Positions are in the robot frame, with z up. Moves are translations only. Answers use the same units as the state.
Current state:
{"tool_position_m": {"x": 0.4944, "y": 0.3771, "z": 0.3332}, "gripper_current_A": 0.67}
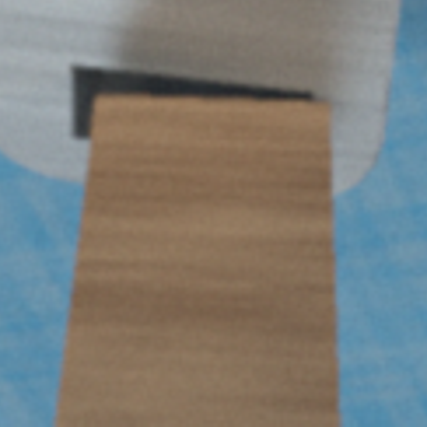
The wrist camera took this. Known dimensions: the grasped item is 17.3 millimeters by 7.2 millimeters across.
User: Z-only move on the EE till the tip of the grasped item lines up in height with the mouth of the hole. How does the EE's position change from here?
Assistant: {"x": 0.0000, "y": 0.0000, "z": -0.0014}
